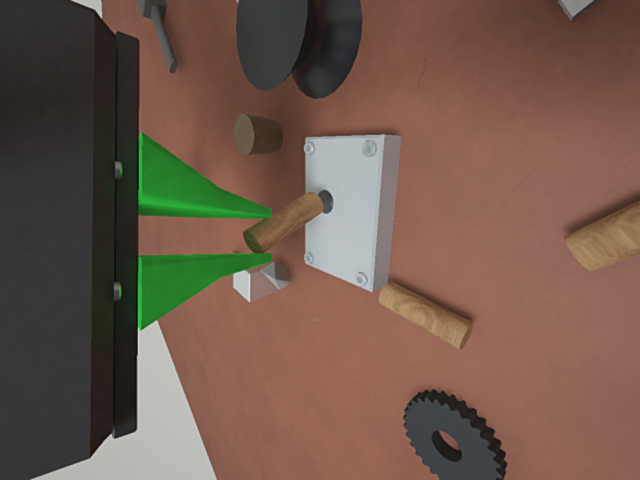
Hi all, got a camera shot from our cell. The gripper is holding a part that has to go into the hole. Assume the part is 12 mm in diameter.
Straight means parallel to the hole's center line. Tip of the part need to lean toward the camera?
No
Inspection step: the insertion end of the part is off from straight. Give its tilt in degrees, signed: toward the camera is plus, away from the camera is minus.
2.2°
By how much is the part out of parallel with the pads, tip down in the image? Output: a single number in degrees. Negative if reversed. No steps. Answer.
-30.9
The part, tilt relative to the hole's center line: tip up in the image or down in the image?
Up
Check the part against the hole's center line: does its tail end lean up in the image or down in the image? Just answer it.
Down
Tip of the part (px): [314, 203]
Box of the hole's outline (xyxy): [316, 189, 333, 213]
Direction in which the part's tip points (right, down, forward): [0.66, -0.51, 0.56]
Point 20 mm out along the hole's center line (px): [294, 206]
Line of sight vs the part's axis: 53.0°
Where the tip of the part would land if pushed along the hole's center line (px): [325, 201]
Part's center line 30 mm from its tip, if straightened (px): [261, 210]
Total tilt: 19.2°
